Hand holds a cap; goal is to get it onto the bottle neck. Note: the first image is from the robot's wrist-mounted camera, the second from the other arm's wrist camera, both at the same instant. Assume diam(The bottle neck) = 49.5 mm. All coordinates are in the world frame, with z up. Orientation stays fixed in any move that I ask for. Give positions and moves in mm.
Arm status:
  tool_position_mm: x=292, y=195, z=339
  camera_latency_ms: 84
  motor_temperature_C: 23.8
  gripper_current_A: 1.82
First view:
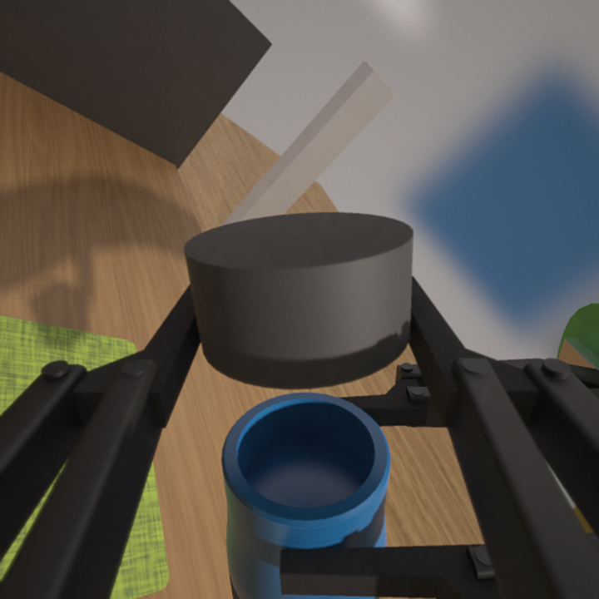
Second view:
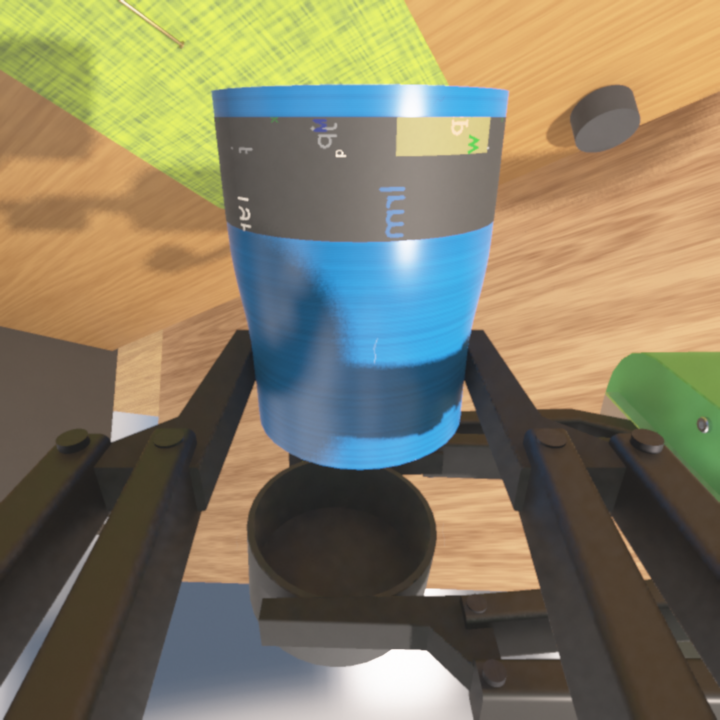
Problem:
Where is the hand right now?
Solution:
x=292, y=195, z=339

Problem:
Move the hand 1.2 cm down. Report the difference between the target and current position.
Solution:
x=0, y=0, z=-12
